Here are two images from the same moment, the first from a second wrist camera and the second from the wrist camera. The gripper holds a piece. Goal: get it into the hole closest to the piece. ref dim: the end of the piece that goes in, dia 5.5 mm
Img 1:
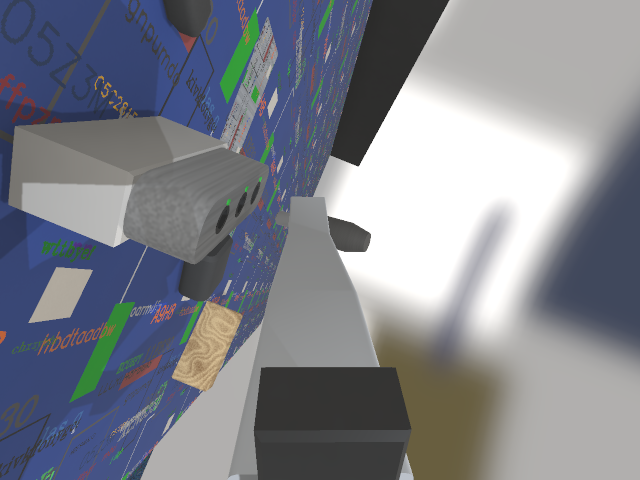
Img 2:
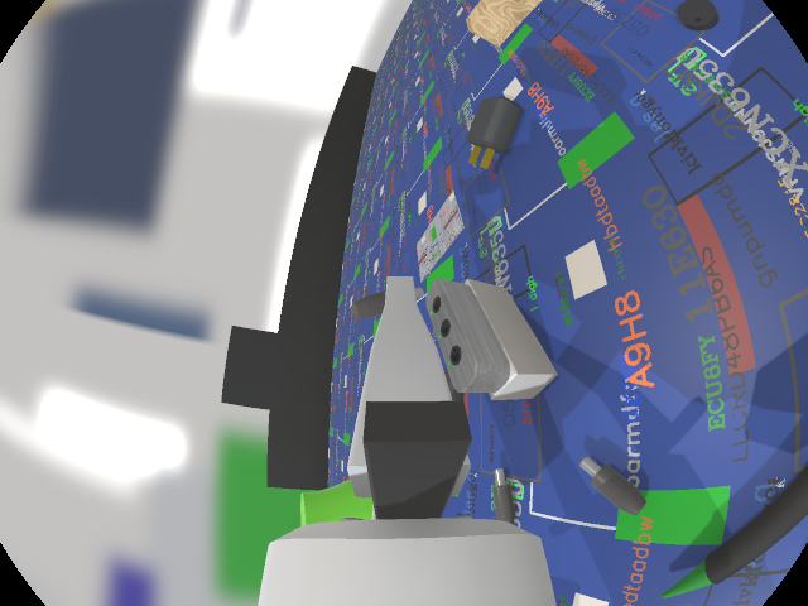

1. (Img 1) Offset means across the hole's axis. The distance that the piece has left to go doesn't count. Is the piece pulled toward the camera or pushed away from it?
pushed
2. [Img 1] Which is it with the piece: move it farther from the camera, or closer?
Move it closer to the camera, 2.4 mm.
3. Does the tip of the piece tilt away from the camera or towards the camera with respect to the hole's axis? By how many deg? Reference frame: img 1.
23 deg away
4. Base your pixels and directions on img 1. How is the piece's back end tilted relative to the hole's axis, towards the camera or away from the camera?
Towards
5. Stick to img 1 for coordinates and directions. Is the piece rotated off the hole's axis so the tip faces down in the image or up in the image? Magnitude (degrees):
6 deg down
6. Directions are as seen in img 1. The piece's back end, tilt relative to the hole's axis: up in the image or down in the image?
Up
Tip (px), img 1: [277, 217]
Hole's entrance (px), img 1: [255, 193]
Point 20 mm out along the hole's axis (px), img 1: [304, 212]
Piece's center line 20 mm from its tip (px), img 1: [324, 230]
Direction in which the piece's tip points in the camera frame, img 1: [-0.88, -0.26, 0.40]
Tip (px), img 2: [422, 292]
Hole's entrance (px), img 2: [436, 304]
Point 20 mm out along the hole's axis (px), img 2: [402, 298]
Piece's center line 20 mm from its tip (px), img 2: [387, 301]
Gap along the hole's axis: 0.0111 m
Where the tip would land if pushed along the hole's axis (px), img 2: [440, 295]
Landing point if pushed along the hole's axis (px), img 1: [251, 206]
